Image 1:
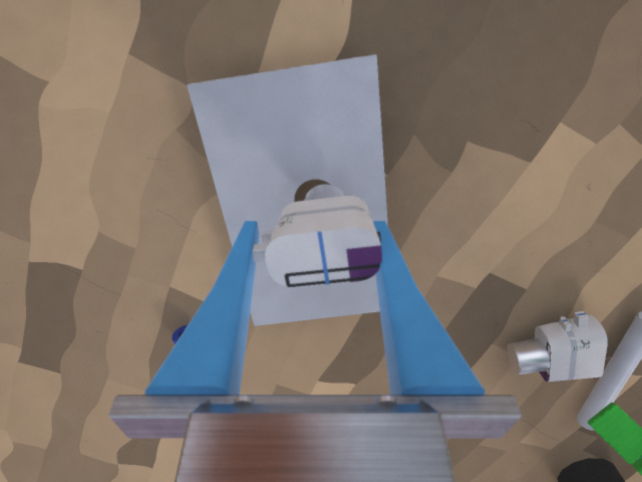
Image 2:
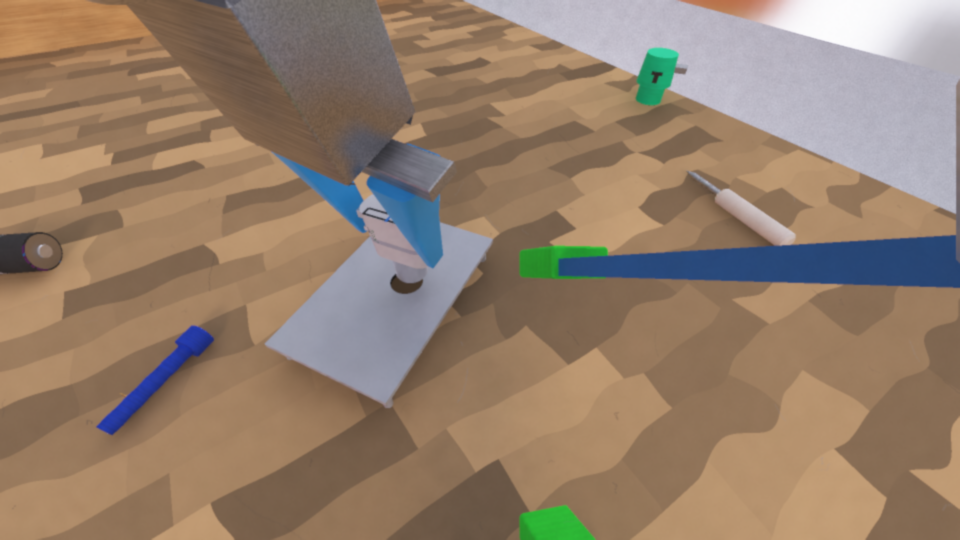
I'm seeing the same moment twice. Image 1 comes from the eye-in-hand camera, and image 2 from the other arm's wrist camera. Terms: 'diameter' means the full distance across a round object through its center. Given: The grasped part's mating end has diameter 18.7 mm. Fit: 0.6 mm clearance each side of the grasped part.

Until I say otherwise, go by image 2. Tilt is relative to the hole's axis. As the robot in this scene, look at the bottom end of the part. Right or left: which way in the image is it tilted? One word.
right

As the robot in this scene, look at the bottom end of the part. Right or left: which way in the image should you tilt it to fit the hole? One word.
left

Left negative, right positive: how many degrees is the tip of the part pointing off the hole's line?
2.0°

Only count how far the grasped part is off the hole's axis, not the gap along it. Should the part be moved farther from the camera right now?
Yes

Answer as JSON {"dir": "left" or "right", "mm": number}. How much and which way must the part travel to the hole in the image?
{"dir": "left", "mm": 4.3}

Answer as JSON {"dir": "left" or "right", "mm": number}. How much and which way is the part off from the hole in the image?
{"dir": "right", "mm": 4.3}

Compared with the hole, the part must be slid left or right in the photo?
Left
